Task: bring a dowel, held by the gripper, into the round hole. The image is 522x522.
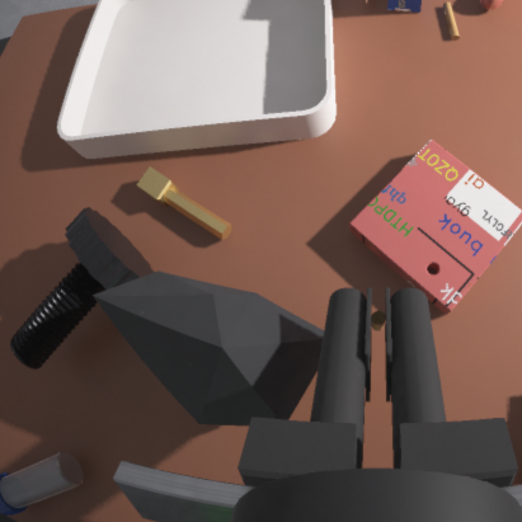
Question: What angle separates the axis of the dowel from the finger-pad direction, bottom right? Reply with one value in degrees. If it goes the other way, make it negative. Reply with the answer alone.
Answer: -1

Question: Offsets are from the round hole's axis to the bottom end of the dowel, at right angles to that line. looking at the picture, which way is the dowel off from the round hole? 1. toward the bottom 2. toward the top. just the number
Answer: 1

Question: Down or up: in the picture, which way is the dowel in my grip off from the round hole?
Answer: down

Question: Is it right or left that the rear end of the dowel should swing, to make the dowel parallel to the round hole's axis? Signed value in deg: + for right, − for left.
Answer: -1

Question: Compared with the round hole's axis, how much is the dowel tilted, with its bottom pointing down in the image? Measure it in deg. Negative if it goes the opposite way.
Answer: 0

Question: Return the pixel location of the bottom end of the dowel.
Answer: x=377, y=325

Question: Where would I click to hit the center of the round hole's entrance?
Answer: x=433, y=268

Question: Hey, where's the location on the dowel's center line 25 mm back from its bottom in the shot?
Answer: x=378, y=318

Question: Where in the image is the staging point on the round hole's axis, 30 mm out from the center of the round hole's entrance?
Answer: x=442, y=251

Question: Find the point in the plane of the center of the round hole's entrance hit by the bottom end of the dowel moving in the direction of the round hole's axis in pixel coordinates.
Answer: x=377, y=327
